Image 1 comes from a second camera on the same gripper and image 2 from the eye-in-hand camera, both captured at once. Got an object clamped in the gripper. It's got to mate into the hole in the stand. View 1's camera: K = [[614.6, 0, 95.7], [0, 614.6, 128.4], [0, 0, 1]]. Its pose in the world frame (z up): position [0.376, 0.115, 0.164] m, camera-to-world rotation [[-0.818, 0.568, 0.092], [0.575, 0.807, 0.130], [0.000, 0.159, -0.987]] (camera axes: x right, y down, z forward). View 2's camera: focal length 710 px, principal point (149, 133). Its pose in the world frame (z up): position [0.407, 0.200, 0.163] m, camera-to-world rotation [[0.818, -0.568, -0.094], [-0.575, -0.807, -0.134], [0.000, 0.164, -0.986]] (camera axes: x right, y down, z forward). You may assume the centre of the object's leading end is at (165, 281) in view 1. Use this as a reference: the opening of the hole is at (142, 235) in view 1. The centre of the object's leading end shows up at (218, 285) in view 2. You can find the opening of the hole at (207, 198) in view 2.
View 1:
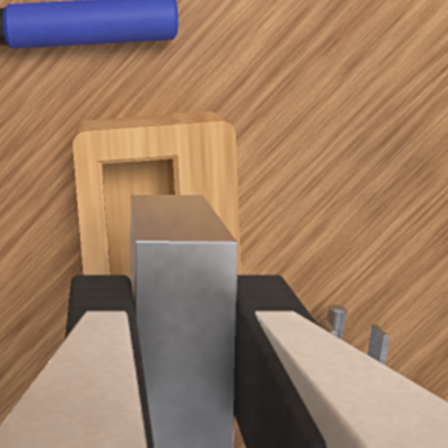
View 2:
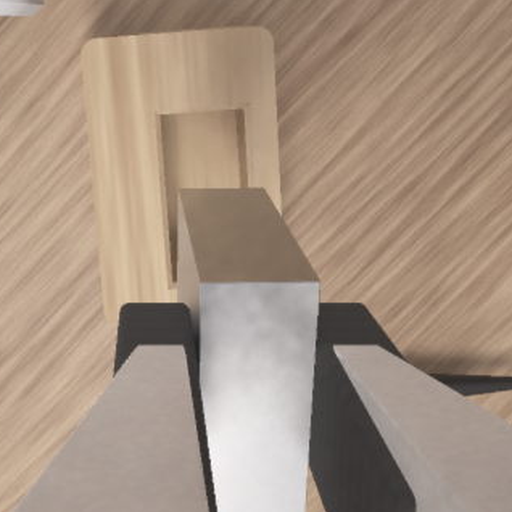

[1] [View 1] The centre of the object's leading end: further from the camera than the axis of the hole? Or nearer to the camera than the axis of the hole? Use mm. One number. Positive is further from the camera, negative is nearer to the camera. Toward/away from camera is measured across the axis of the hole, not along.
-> -3.7
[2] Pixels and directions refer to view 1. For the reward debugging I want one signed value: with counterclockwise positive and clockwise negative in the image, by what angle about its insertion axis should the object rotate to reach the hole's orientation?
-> 4°
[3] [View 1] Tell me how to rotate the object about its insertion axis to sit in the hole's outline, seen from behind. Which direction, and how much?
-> Counterclockwise, 4 degrees
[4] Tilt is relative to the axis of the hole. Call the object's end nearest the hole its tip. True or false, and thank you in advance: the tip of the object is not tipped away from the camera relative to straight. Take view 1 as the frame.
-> False
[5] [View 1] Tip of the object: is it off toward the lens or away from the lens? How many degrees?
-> Away from the lens, 5°
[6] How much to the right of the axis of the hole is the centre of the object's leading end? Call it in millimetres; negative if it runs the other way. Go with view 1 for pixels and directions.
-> +2.4
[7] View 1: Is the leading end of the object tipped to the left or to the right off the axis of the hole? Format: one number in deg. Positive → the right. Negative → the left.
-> +1
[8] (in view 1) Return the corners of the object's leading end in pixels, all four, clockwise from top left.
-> (130, 194), (202, 195), (200, 367), (129, 366)
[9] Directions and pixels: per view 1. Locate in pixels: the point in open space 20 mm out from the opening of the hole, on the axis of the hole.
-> (149, 265)
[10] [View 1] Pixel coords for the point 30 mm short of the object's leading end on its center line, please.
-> (182, 354)
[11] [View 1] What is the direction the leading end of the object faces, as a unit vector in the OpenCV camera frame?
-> [0.03, -0.08, 1.00]
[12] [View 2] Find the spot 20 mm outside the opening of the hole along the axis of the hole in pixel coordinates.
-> (216, 226)
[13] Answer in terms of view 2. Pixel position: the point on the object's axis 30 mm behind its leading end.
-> (251, 399)
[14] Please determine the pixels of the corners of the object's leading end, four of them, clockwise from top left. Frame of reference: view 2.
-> (178, 188), (263, 187), (256, 375), (176, 376)
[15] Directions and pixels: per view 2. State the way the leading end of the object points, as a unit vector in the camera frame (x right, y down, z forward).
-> [-0.03, -0.24, 0.97]
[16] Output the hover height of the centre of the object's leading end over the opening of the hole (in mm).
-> 38.3 mm
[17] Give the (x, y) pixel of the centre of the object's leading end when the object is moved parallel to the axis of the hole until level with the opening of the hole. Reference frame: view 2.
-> (201, 217)
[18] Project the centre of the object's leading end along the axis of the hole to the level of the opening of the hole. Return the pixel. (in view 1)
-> (148, 218)
